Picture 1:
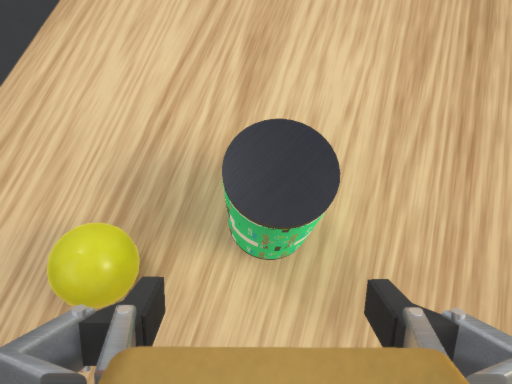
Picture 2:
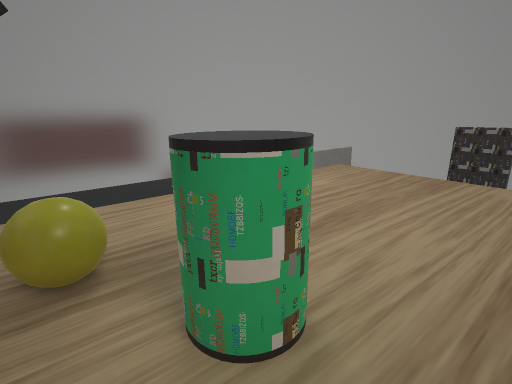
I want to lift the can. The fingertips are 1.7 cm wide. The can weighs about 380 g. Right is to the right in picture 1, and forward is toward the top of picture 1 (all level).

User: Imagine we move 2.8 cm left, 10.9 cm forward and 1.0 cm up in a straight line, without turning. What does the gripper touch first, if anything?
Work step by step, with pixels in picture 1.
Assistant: Path of the gripper's tip: (266, 295) to (209, 69)
Height above the table: 15.5 cm to 16.5 cm
Nothing is in the way.
Answer: Nothing
